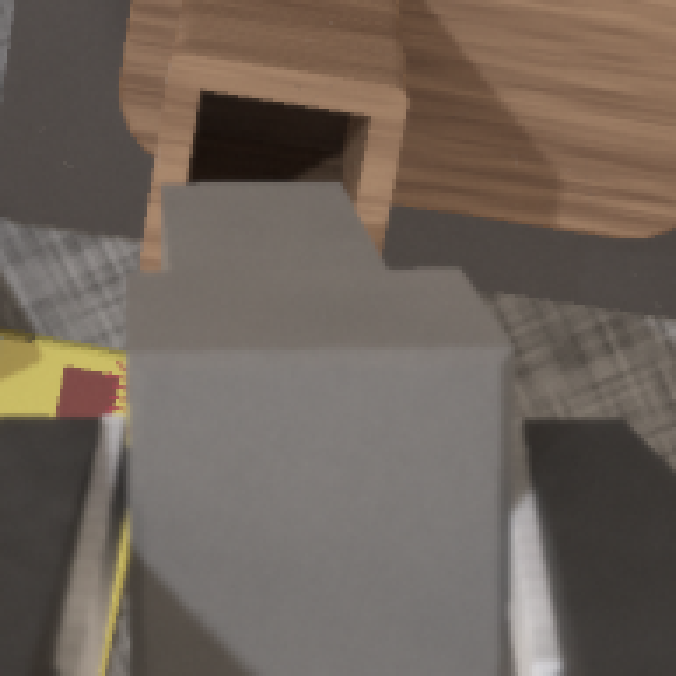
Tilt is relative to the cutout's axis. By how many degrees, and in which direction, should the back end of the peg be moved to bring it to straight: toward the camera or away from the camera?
10°, away from the camera
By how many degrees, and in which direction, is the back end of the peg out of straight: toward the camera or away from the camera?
10°, toward the camera
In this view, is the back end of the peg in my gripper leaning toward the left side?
No
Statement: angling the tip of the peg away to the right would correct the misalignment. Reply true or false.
true
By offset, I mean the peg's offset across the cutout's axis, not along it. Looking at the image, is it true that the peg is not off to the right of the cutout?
Yes
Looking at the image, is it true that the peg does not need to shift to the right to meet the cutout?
No
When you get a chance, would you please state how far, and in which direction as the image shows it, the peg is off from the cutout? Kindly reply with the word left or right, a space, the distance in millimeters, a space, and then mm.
left 1.6 mm
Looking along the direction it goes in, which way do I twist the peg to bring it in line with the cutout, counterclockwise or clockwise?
Twist it 9° clockwise.
